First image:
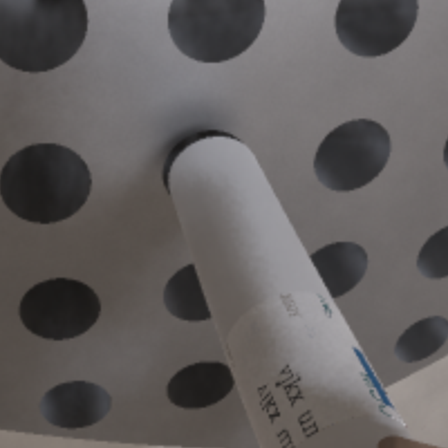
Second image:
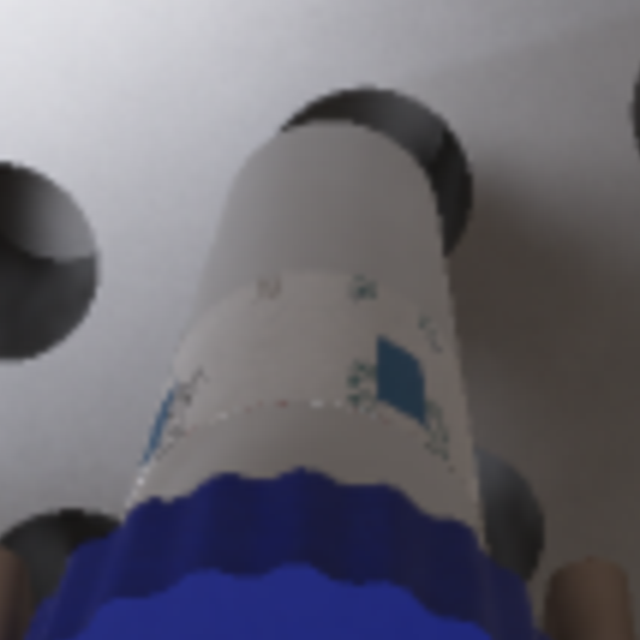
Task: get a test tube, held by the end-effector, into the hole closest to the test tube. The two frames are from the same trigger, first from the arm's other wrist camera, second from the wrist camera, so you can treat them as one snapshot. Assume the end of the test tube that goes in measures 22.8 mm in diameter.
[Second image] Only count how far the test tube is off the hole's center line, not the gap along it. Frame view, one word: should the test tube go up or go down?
up
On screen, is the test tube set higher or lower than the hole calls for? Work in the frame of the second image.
lower
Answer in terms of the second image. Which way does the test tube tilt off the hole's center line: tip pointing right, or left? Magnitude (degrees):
Right, 1.0°
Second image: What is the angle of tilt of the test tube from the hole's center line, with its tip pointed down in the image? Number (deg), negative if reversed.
-2.3
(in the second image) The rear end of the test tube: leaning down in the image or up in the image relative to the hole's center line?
Down
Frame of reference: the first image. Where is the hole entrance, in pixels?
x=206, y=170
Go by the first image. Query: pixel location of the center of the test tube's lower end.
x=212, y=175
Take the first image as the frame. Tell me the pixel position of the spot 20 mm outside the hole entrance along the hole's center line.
x=227, y=214
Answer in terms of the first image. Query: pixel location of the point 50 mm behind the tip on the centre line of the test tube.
x=270, y=307
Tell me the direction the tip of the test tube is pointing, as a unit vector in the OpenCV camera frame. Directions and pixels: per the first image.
[-0.40, -0.47, 0.79]
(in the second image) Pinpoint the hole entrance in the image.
x=365, y=192
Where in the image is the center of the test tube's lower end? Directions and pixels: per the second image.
x=330, y=223
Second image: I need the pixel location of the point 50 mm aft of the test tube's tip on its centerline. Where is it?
x=318, y=373
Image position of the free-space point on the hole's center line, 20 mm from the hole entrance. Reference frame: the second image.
x=368, y=230
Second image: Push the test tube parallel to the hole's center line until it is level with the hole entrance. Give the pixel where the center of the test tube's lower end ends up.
x=330, y=207
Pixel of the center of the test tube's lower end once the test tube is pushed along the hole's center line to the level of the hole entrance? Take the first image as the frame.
x=204, y=157
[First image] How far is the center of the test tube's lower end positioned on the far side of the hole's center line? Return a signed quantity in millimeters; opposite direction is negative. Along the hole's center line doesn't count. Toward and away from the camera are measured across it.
-4.0
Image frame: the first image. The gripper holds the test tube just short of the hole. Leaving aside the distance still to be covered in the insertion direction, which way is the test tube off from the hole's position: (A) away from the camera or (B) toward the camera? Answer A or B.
B
